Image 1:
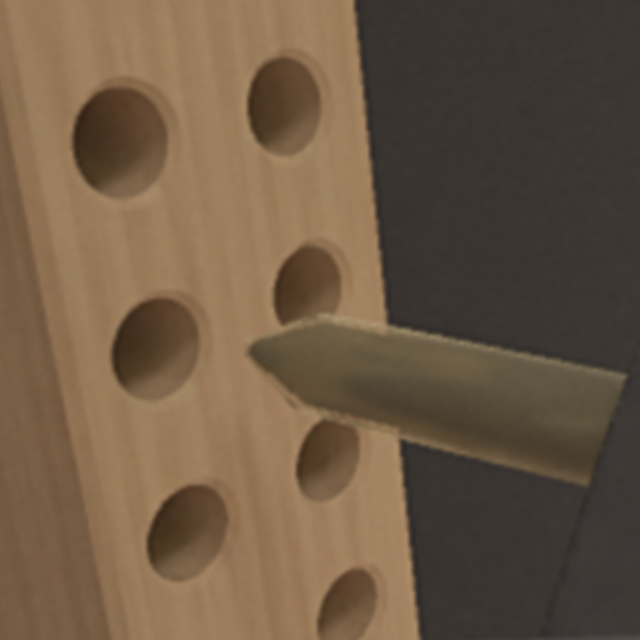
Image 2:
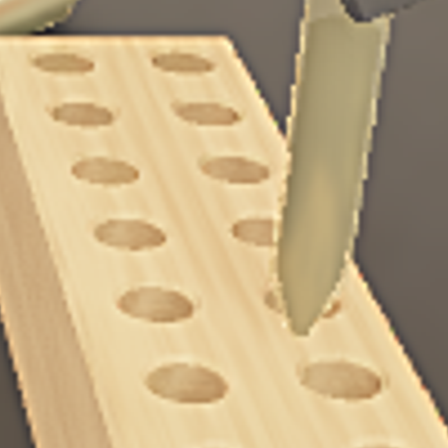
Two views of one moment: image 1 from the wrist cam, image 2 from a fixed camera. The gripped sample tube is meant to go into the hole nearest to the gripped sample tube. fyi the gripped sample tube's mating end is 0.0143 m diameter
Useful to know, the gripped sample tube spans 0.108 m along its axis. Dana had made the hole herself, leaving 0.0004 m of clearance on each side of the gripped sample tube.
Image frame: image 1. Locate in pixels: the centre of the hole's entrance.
[163, 350]
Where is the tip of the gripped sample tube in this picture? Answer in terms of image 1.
[252, 349]
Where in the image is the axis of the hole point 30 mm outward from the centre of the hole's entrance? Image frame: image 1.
[317, 388]
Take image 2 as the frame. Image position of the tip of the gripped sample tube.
[298, 335]
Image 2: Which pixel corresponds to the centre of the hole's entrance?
[342, 374]
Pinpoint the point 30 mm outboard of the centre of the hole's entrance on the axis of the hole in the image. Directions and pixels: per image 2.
[366, 231]
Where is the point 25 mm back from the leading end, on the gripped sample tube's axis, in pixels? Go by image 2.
[317, 214]
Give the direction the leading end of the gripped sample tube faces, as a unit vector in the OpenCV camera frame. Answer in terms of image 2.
[-0.05, 0.84, 0.55]
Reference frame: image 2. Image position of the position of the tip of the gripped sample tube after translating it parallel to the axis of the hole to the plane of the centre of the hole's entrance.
[293, 372]
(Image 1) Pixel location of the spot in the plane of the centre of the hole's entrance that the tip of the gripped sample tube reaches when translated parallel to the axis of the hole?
[215, 340]
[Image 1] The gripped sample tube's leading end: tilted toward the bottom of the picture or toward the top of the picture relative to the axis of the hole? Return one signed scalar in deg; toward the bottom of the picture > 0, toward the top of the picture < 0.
0
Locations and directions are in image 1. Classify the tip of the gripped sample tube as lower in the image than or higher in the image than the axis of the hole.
Higher
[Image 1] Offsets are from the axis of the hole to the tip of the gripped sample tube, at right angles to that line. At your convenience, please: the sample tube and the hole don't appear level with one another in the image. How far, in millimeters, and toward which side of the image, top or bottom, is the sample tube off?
Toward the top, 3.2 mm
